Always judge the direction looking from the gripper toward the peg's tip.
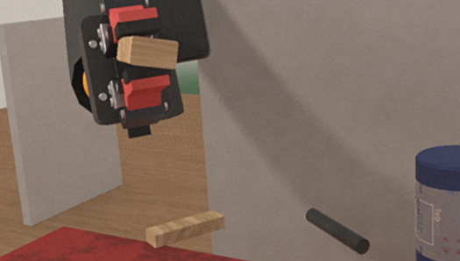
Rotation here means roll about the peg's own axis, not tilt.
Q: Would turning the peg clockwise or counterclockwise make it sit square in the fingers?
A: clockwise
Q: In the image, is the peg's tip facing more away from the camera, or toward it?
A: toward
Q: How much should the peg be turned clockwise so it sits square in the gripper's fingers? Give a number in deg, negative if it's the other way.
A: 15.6
